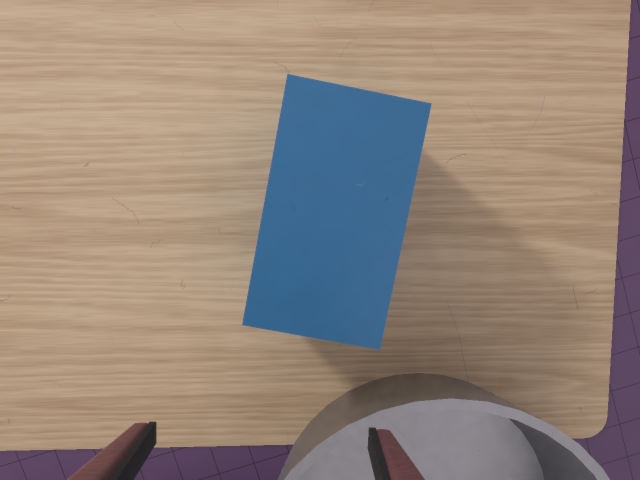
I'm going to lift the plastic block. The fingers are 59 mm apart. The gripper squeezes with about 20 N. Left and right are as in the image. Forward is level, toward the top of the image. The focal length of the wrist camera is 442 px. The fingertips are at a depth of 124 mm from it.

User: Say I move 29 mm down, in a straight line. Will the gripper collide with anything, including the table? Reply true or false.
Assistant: true
